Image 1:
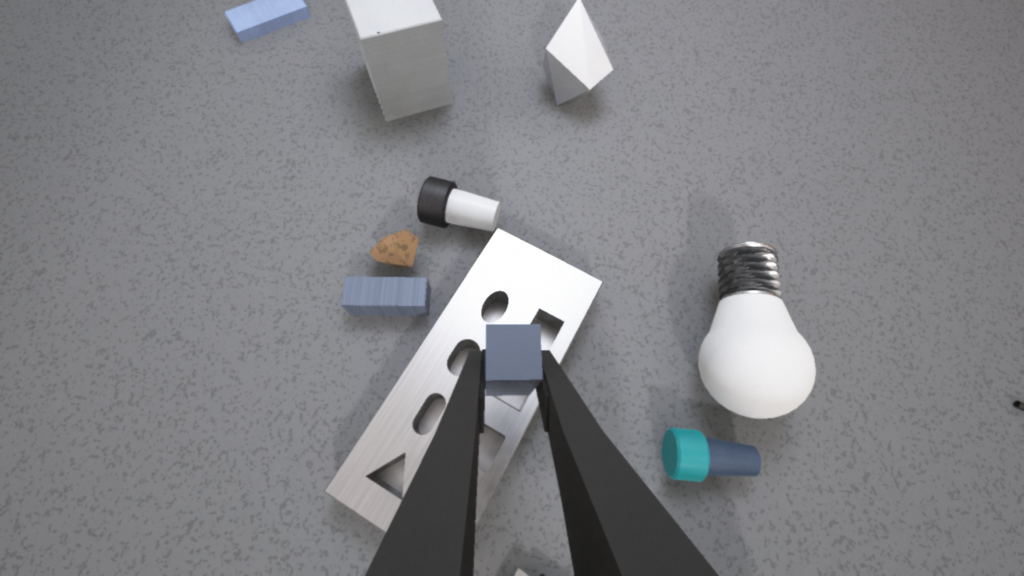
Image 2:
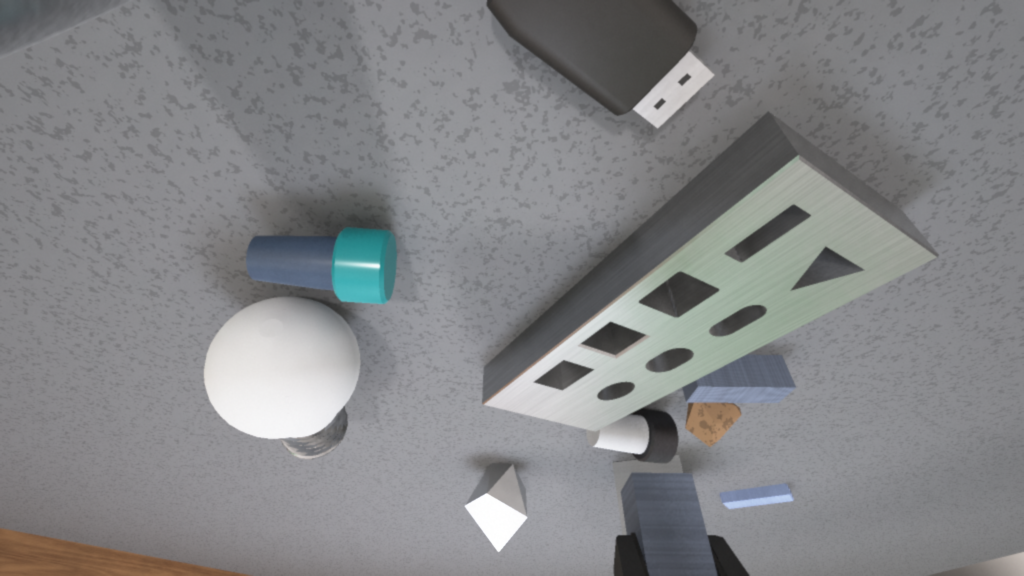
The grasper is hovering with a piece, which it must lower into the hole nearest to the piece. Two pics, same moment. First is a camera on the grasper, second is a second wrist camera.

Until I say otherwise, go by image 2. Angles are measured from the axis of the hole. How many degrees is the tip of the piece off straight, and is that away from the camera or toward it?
3°, away from the camera
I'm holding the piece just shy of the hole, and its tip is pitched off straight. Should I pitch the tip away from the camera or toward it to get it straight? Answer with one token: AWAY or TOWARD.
TOWARD
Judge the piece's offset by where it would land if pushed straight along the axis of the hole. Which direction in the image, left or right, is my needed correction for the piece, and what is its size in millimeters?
Left, 4 mm
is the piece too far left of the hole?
no
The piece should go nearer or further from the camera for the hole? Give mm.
Further, 2 mm.
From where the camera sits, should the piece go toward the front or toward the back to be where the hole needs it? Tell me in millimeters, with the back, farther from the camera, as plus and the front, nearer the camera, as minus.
+2 mm
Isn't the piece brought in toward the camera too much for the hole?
Yes
